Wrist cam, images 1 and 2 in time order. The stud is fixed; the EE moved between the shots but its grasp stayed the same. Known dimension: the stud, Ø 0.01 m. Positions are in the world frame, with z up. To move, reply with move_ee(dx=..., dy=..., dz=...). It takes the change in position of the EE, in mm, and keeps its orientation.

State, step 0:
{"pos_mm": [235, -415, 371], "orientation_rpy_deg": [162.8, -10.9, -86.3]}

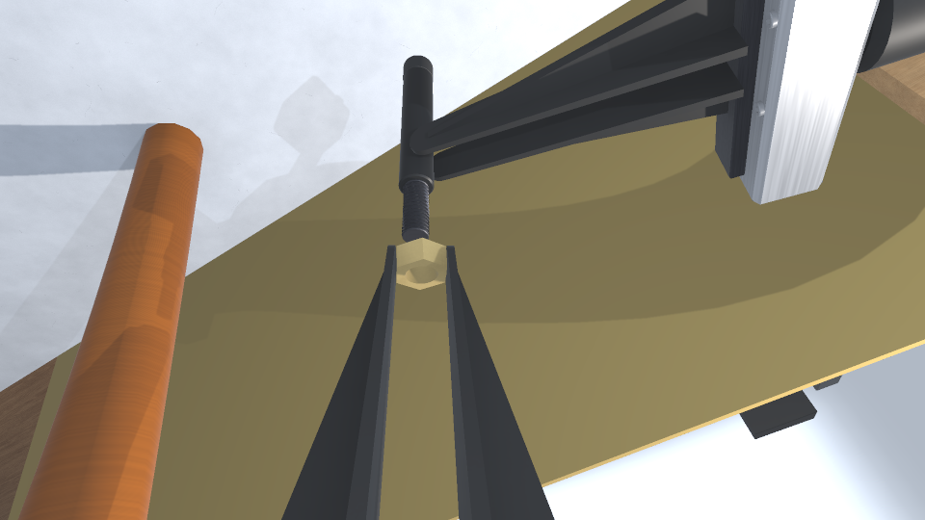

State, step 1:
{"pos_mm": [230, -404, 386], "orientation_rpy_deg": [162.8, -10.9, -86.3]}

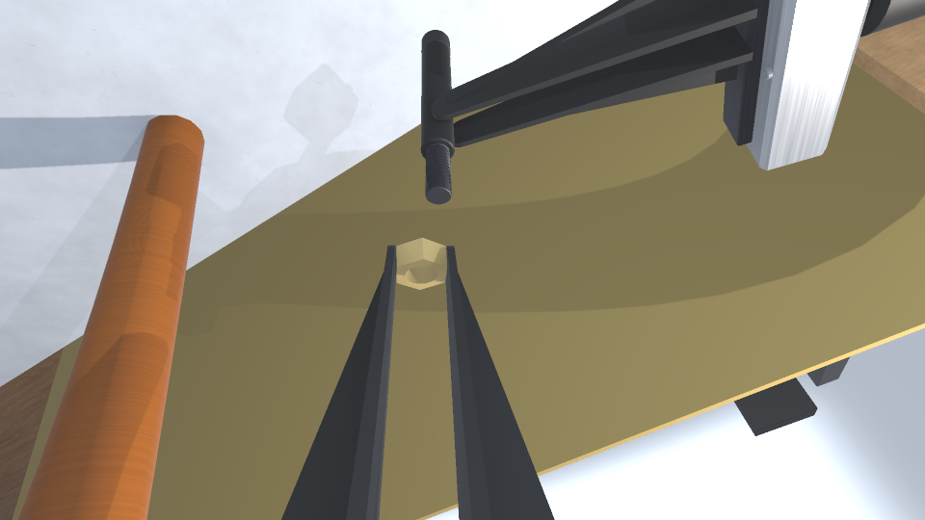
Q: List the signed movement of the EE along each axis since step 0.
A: [-5, 11, 15]

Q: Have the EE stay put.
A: move_ee(dx=0, dy=0, dz=0)
